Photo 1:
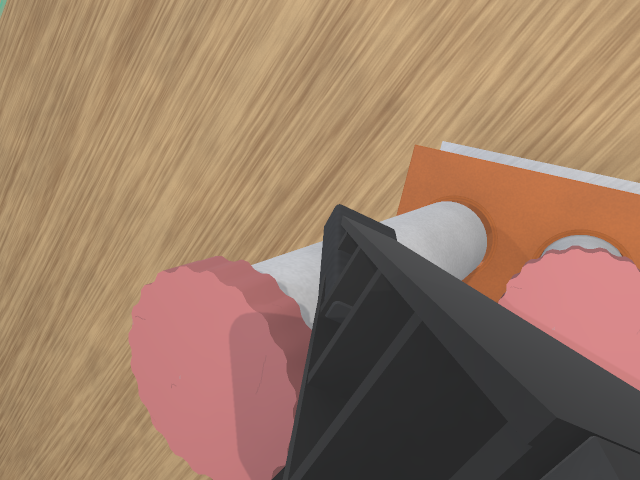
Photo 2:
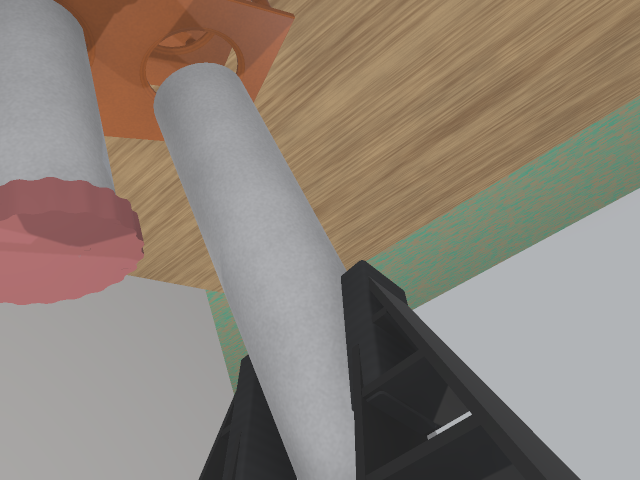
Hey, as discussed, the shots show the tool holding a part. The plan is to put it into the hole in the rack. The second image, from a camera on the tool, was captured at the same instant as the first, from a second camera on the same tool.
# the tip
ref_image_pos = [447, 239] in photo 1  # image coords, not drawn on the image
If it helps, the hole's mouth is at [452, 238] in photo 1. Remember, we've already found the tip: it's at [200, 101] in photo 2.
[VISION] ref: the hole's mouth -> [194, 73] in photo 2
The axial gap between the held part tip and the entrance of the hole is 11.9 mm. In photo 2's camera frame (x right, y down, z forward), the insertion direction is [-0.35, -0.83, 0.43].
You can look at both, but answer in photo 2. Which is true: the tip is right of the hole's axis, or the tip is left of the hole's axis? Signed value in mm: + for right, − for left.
-1.1
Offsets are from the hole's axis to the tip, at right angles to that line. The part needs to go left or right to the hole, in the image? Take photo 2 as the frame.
Right
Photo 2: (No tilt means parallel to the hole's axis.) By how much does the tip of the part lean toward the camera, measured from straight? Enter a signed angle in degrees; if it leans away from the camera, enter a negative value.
-3°
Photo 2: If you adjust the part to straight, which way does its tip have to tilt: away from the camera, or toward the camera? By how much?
Toward the camera, 3 degrees
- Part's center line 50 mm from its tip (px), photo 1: [392, 271]
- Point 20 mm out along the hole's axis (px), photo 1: [439, 243]
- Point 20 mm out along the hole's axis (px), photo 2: [209, 118]
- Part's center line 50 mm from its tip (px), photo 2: [258, 224]
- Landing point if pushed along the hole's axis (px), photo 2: [191, 75]
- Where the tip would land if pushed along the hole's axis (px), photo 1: [455, 236]
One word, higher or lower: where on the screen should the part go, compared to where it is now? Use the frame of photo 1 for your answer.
lower
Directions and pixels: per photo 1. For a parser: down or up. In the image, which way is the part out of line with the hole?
up
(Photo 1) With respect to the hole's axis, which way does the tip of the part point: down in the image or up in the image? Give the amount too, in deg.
Up, 5°
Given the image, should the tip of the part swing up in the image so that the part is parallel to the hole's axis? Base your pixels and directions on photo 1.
No
